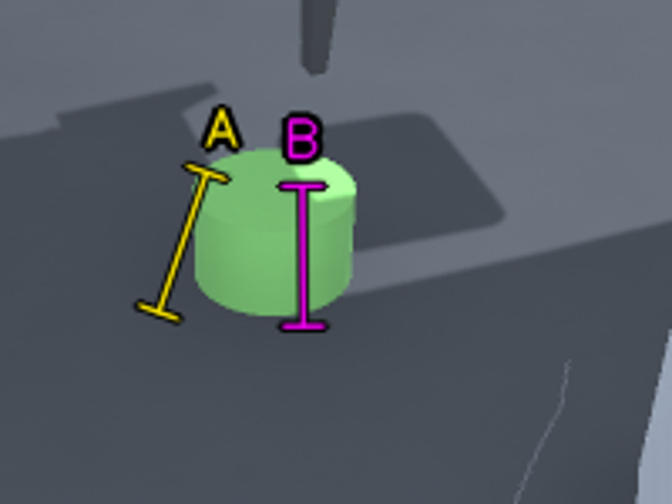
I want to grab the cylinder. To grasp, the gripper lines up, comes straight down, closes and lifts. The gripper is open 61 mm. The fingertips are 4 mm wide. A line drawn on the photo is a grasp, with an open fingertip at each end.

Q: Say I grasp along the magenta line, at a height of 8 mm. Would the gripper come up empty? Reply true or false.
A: false
